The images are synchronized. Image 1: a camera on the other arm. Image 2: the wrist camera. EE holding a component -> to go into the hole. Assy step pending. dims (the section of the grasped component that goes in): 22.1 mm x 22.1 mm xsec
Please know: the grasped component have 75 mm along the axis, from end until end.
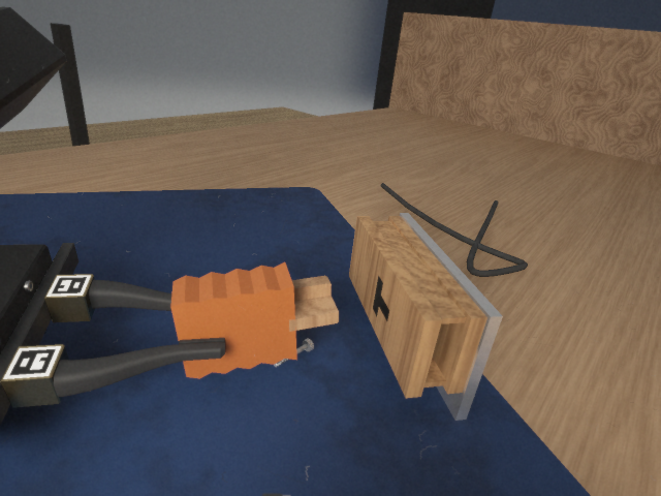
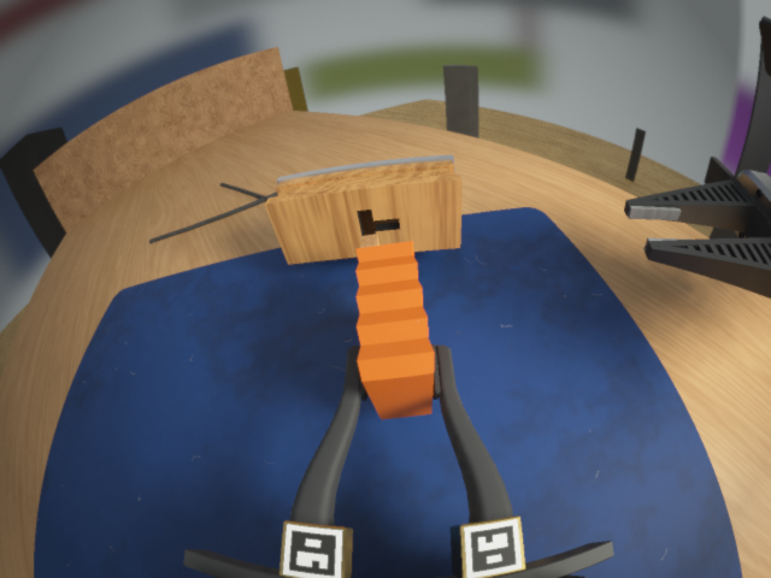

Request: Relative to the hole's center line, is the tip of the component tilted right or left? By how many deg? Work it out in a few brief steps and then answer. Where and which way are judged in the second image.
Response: Tip at [386, 249]
50 mm back along its center line: [396, 338]
If it were straight, that would be at [386, 332]
The difference has a component of 10.2 px right
At about 2.67 px/mm, that's 10.2 / 2.67 = 3.8 mm
Its back end leans asin(3.8 / 50) = 4° that way, so its tip points left
Answer: Left, 4°
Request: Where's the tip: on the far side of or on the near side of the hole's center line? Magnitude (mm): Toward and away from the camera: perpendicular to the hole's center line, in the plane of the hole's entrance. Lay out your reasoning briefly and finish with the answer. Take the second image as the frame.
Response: The second image: tip at [386, 249], hole at [379, 225]
The first image: tip at [332, 304], hole at [381, 303]
Let g be the gap along the axis, d the offset away from the second image's camera, and s the offset to the right in the second image
s ≈ 3.9 mm
In the second image it looks 11.4 mm out along the axis: 0.54 g + 0.84 d - 0.02 s = 11.4
In the first image it looks 25.0 mm out along the axis: 0.94 g + 0.24 d - 0.24 s = 25.0
Solving: g = 28.8 mm, d = -4.9 mm
Answer: Near side, 4.9 mm
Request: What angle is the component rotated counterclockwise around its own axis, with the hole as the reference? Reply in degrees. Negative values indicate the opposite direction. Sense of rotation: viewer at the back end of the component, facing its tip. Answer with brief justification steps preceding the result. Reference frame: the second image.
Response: Across its tip, its midline runs from [365, 252] to [408, 246]
Matched to the hole, that would run from [365, 252] to [408, 246]
So it's rolled about 0°
Answer: 0
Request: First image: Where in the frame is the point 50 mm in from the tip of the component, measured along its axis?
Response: [234, 320]
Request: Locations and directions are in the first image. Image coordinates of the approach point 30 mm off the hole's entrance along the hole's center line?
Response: [328, 306]
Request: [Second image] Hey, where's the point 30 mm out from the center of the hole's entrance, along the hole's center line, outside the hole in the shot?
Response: [378, 258]
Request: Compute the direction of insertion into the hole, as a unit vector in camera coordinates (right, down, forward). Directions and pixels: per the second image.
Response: [0.00, -0.70, 0.71]
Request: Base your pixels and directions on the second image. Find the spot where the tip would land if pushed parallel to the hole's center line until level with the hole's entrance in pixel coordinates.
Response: [386, 218]
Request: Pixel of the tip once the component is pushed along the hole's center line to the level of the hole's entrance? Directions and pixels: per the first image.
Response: [385, 302]
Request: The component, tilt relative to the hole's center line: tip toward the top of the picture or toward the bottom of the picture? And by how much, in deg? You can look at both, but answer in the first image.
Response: Up, 7°
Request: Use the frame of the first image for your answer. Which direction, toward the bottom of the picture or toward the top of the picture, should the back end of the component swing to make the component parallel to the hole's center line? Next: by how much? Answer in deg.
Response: Up, 7°
